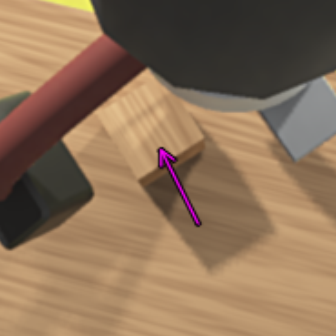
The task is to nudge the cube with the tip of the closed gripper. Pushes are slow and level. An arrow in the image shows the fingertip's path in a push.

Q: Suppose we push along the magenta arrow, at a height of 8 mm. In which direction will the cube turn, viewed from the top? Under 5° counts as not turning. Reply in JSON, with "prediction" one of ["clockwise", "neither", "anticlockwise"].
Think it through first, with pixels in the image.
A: The push goes from [198, 224] to [161, 150].
In the image, it goes mostly up.
The center of mass is at [152, 131].
The push's line passes through the center of mass.
Pushing up, through the center of mass, slides it with almost no turn.
Answer: {"prediction": "neither"}
